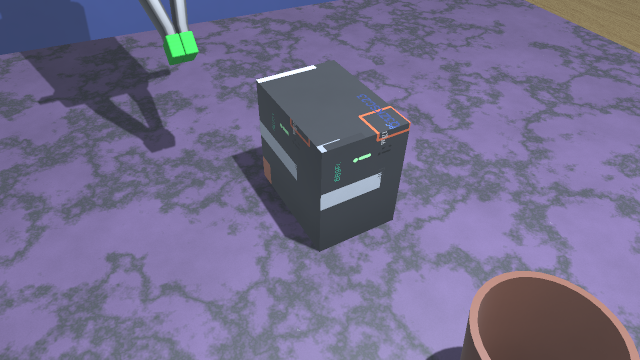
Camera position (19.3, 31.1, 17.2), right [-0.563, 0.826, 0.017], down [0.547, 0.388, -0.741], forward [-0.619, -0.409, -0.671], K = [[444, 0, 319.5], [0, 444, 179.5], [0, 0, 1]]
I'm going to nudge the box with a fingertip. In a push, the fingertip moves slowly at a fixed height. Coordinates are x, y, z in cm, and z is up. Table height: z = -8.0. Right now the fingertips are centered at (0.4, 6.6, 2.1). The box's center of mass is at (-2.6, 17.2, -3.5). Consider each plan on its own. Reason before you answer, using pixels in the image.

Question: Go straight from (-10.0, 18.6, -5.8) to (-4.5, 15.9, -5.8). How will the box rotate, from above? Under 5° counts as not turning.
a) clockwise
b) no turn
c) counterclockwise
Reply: Center of mass: (326, 152)
Path: (386, 136) to (325, 157)
Looking along the push, its line passes 2.0 cm right of the center of mass.
Pushing on the right turns it counterclockwise.
Answer: c

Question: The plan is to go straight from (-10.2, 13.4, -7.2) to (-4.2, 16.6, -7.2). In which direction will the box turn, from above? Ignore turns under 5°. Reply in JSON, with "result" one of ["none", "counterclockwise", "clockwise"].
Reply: Center of mass: (326, 152)
Path: (337, 127) to (330, 174)
Looking along the push, its line passes 0.2 cm left of the center of mass.
The fingertip meets that side 53° from head-on, so it slides along it, and the force ends up right of the center of mass.
That turns it counterclockwise.
Answer: {"result": "counterclockwise"}

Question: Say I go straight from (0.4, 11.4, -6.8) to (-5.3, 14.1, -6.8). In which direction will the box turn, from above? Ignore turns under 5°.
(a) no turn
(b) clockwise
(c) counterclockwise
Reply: Center of mass: (326, 152)
Path: (246, 177) to (313, 154)
Looking along the push, its line passes 3.9 cm left of the center of mass.
Pushing on the left turns it clockwise.
Answer: b
